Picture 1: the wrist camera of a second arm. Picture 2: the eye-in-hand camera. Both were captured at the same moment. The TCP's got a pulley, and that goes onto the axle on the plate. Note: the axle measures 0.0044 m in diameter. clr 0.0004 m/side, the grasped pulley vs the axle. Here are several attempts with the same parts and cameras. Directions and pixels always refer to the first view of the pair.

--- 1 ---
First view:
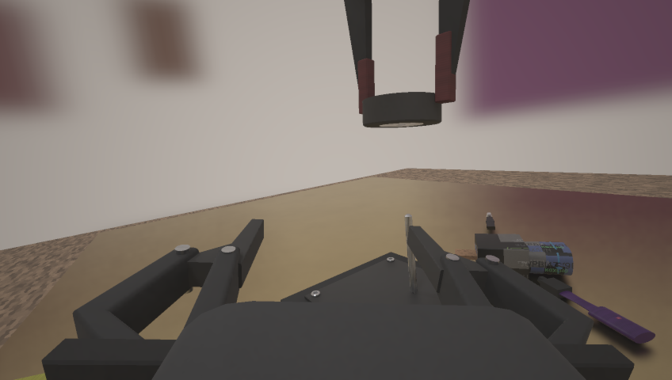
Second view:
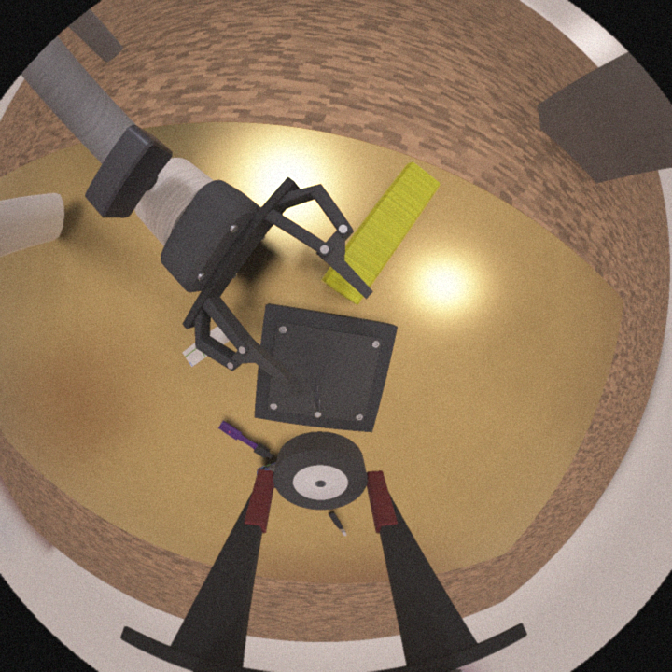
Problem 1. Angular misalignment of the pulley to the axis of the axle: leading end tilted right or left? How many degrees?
4 deg left
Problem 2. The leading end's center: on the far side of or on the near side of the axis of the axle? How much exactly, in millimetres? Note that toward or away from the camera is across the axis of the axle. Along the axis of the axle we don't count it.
0.0 mm
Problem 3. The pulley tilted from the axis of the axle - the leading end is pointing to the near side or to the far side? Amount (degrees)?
3 deg to the near side
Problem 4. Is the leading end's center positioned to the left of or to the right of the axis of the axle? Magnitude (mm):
0.0 mm

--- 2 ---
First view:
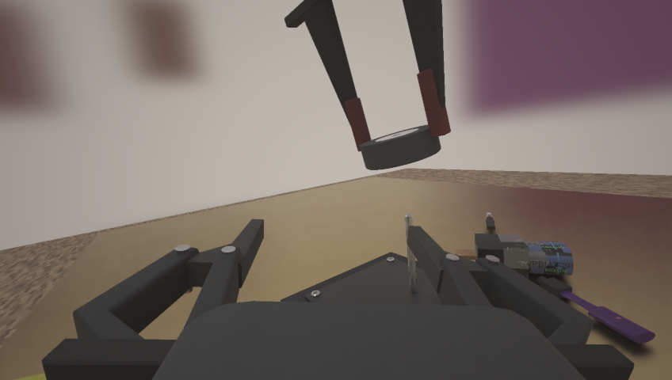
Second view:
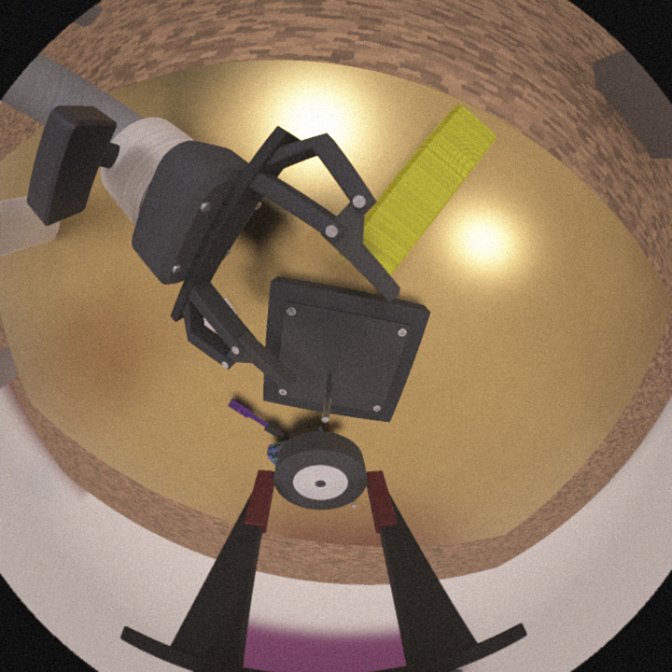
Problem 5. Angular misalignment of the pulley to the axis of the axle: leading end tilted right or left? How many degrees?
9 deg right
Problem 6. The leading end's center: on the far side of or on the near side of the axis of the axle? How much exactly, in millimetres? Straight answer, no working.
0.9 mm to the near side
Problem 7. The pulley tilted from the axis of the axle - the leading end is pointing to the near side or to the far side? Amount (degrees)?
5 deg to the far side
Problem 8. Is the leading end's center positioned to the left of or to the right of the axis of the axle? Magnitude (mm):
0.7 mm left
